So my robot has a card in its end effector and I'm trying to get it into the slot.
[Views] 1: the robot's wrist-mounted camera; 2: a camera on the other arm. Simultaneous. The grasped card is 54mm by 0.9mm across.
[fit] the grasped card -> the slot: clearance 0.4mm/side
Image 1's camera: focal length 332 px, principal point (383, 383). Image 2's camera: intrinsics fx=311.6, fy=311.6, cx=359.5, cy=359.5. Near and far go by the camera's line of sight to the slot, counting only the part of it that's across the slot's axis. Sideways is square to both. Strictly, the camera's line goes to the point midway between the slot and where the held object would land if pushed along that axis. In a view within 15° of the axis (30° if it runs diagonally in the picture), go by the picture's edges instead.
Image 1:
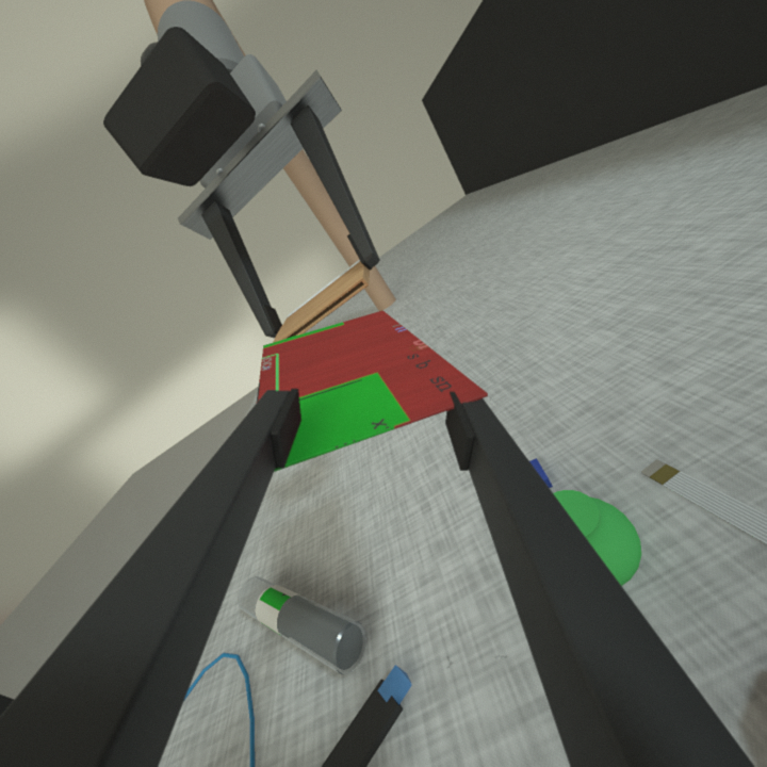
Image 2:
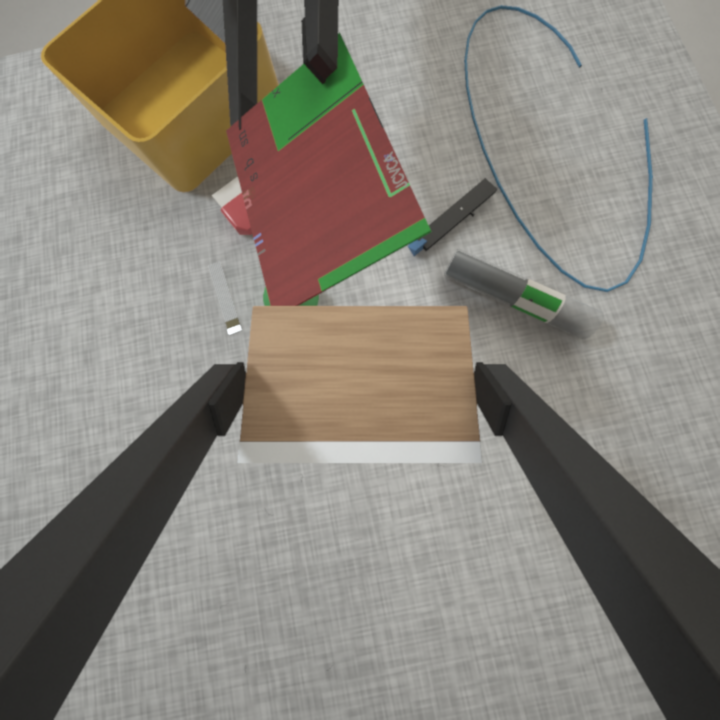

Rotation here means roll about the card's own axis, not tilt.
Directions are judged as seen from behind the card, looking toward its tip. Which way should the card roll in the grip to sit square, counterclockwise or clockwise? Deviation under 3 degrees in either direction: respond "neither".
clockwise
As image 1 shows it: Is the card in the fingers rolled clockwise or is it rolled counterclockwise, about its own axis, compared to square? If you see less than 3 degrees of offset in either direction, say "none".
counterclockwise
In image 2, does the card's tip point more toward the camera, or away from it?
toward
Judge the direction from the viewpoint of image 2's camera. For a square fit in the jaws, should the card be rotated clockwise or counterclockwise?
counterclockwise
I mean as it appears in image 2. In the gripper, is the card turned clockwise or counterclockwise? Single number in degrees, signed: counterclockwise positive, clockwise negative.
-14
